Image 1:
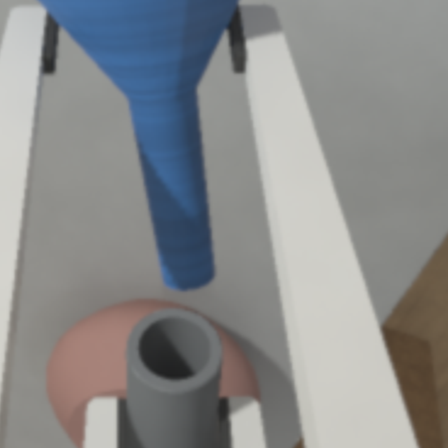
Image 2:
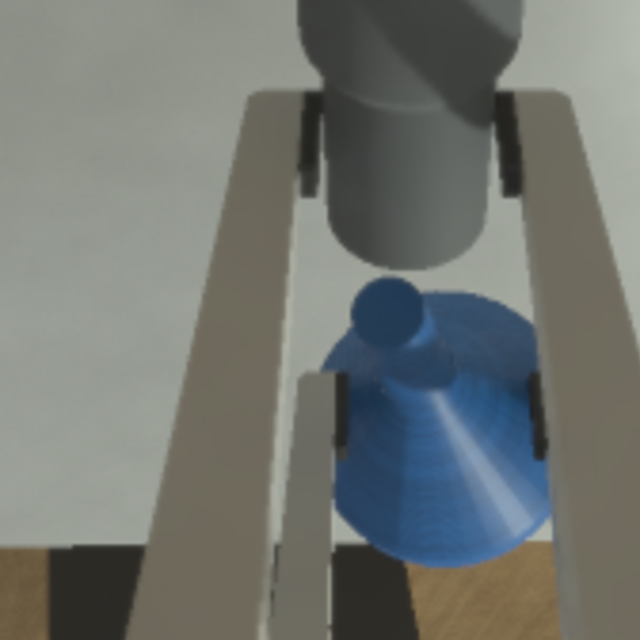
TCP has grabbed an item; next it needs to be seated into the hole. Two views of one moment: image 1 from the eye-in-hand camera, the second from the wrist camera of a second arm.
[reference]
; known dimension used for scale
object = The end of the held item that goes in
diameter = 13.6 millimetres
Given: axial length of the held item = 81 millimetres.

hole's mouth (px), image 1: (174, 347)
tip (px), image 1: (189, 275)
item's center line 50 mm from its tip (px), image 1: (154, 42)
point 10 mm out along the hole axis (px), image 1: (175, 318)
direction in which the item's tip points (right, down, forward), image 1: [0.14, 0.95, 0.27]
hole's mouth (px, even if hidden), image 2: (406, 210)
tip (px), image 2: (387, 312)
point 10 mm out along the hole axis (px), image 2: (405, 258)
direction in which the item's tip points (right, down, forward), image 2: [-0.14, -0.40, -0.90]
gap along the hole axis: 0.0230 m
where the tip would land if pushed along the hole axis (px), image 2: (388, 207)
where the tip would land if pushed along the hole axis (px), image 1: (185, 345)
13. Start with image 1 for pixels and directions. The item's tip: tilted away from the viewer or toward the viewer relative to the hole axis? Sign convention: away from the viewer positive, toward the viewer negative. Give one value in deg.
-20
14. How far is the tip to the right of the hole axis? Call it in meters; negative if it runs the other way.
0.0024
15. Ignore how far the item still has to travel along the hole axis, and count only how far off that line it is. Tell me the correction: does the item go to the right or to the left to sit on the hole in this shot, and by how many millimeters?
To the left, 2.4 millimeters
